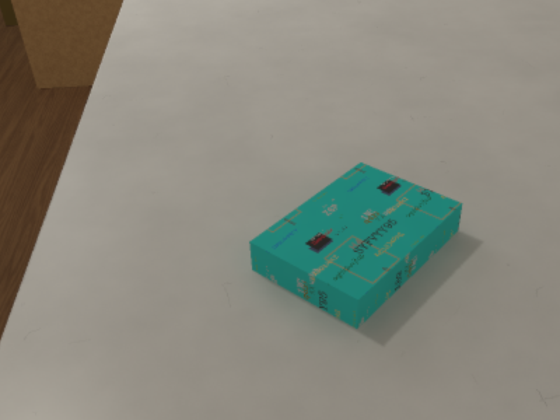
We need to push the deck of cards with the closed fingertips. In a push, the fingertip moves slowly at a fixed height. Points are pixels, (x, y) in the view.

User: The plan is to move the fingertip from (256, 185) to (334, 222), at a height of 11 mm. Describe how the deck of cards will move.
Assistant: It slides along with almost no turn.
